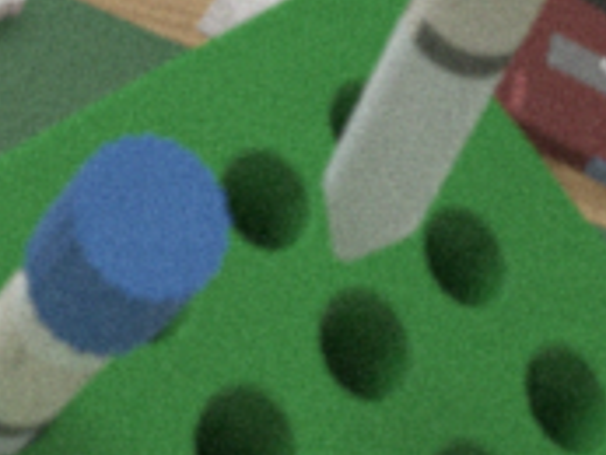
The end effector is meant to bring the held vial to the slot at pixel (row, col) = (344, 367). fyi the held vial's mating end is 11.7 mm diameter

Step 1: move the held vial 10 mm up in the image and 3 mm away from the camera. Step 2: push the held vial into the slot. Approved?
Not yet. That move goes the wrong way. Swing the held vial's back end 13 degrees down in the image, pivoting on its tip. Shift the held vial 10 mm down in the image and 3 mm away from the camera. Then push it straight in.
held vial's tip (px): (344, 249)
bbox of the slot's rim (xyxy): [321, 291, 413, 400]
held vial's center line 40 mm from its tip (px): (466, 18)
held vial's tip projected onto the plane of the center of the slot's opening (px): (303, 286)
